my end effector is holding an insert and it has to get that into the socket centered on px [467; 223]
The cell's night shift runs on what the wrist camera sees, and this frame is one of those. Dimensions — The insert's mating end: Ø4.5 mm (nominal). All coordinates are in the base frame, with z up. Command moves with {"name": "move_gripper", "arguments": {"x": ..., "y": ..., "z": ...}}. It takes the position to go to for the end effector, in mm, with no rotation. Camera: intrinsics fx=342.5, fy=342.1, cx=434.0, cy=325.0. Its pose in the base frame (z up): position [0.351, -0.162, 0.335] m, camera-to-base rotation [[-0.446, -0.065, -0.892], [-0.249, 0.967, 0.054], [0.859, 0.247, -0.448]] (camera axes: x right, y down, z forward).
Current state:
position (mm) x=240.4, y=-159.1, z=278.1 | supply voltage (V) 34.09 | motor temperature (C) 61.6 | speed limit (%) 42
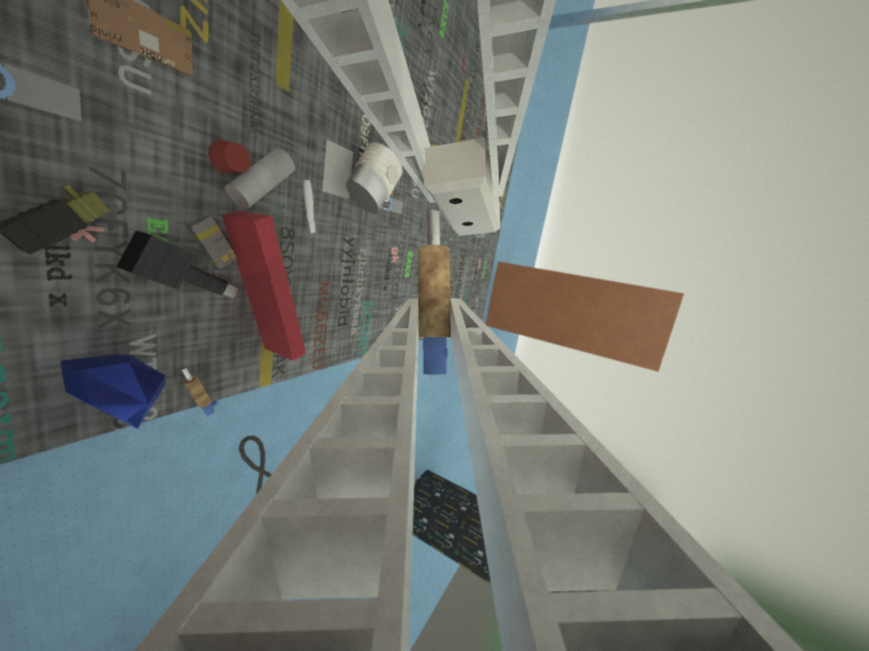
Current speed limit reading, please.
42%

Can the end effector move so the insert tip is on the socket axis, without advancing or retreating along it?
{"name": "move_gripper", "arguments": {"x": 211.0, "y": -159.7, "z": 280.1}}
